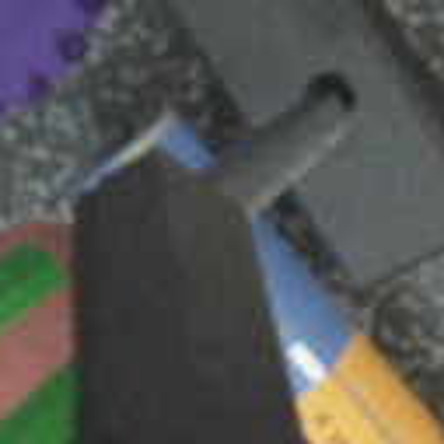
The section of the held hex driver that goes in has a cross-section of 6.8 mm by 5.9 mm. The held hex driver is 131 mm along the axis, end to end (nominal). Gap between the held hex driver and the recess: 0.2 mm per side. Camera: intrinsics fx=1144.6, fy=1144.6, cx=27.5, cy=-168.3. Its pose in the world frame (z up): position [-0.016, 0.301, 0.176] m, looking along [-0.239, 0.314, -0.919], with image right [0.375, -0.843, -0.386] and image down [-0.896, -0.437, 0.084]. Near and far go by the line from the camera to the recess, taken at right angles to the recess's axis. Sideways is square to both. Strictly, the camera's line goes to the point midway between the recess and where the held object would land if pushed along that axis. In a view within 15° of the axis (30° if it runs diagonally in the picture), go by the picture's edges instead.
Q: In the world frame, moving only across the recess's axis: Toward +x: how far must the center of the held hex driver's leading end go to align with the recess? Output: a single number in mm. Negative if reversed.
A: -0.9
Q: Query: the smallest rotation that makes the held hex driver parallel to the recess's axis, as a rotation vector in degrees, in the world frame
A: [9, -1, 0]
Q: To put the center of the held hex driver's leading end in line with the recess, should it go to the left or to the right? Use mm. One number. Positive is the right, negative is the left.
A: -0.6
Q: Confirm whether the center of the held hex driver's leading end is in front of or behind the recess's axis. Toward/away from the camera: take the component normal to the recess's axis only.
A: in front
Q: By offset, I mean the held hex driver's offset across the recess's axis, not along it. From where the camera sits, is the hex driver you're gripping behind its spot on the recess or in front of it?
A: In front
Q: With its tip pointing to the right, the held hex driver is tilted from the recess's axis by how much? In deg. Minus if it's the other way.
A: 9
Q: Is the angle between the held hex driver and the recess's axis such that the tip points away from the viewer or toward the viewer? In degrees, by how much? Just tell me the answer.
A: 1° away
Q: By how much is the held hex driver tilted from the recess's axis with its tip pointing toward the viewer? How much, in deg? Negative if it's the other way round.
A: -1
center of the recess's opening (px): [329, 95]
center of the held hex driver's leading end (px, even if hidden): [324, 116]
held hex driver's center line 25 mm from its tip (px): [262, 164]
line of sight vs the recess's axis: 19°
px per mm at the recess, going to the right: 7.6
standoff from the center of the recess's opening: 10.5 mm
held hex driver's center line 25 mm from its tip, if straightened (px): [290, 186]
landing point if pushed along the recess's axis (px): [335, 92]
